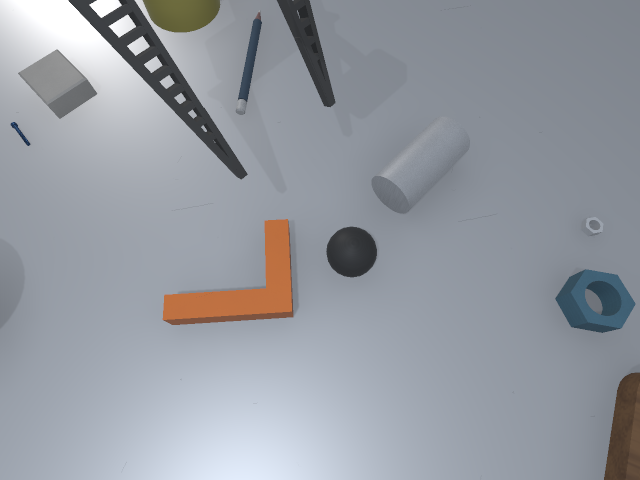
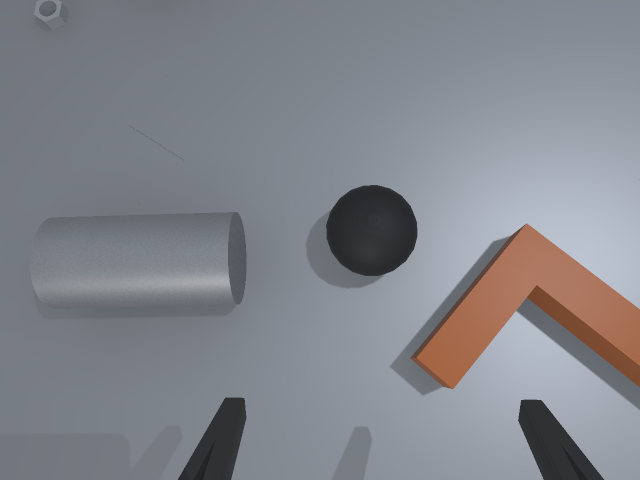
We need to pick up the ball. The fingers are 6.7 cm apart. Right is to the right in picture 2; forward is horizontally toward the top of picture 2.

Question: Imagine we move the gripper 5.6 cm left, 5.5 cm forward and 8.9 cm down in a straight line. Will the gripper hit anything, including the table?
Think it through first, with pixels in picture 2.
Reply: Path of the gripper's tip: (380, 409) to (236, 259)
Height above the table: 9.1 cm to 0.1 cm
After 8.0 cm, a finger hits the steel rod at (165, 284).
Answer: Yes
